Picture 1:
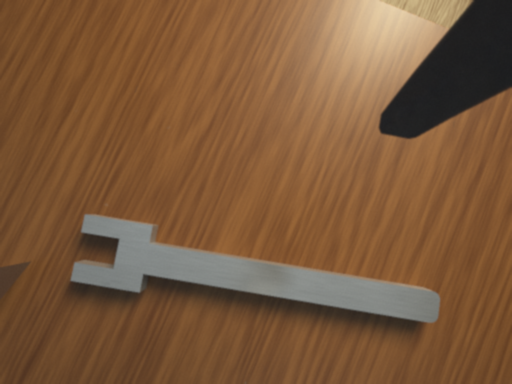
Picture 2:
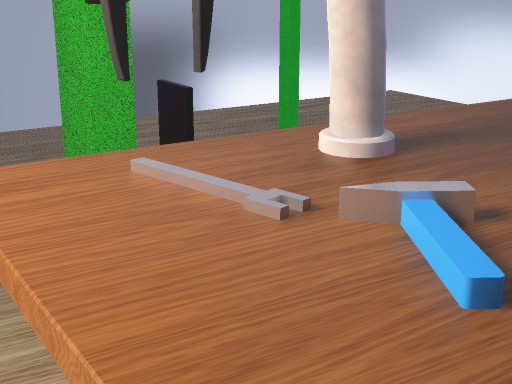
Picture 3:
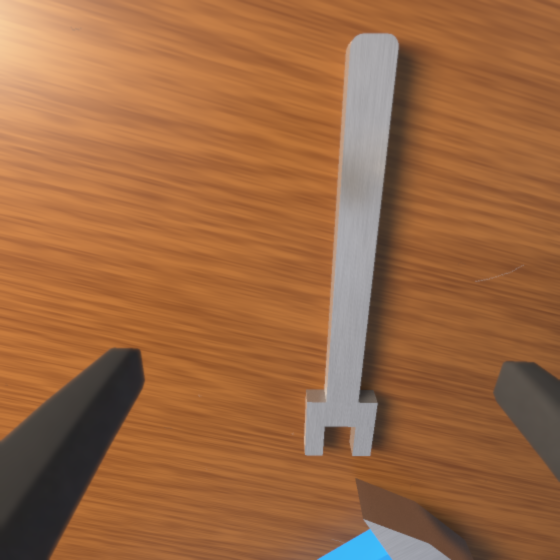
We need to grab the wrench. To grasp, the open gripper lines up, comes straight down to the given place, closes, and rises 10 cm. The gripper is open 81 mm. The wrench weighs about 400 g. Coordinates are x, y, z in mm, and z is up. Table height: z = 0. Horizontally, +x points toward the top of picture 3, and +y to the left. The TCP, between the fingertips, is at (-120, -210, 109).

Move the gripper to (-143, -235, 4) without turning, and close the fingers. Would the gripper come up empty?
No

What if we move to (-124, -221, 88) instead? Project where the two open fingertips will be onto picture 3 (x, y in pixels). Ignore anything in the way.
(210, 331) and (495, 340)
